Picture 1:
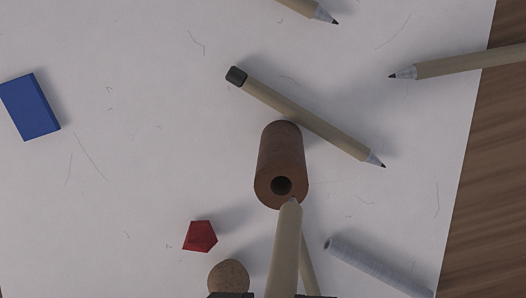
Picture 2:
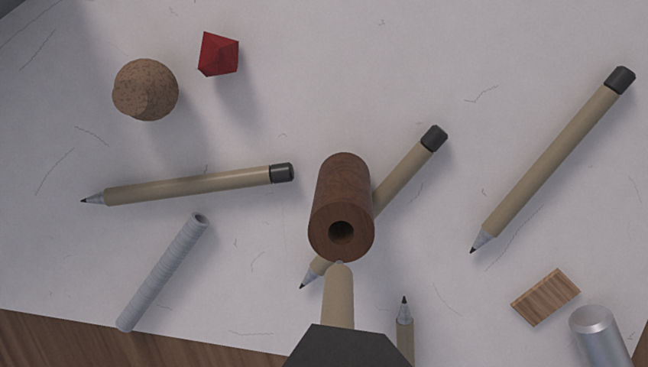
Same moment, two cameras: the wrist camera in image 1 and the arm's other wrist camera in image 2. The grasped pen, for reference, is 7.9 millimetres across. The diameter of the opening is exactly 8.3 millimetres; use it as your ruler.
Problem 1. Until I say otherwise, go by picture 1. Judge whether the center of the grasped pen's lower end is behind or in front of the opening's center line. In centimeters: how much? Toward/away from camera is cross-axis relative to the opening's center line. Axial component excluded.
0.0 cm
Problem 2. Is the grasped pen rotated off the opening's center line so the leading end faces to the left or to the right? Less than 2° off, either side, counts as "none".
right
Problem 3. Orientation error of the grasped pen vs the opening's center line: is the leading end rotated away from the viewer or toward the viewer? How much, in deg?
0°
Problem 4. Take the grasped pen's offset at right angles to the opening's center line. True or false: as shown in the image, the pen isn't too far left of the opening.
True
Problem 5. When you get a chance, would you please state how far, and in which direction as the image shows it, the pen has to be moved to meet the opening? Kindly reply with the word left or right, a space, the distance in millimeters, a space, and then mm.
left 4 mm
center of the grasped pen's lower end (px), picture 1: [293, 196]
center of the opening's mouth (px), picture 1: [281, 185]
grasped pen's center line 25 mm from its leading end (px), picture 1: [288, 231]
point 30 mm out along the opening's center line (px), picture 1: [280, 225]
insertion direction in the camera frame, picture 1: [0.04, -0.34, 0.94]
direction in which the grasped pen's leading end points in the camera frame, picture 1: [0.12, -0.34, 0.93]
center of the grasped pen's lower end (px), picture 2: [339, 259]
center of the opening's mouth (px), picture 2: [341, 233]
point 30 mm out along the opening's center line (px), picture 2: [338, 281]
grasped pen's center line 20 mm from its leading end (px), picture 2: [338, 289]
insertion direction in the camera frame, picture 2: [0.05, -0.33, 0.94]
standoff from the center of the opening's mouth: 0.9 cm
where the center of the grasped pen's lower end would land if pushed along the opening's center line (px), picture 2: [340, 245]
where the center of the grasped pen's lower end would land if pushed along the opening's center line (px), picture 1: [292, 185]
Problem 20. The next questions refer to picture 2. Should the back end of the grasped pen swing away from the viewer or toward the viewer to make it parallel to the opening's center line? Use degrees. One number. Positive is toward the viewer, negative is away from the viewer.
-5
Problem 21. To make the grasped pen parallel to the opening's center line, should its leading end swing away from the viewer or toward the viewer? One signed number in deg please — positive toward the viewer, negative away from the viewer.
+5
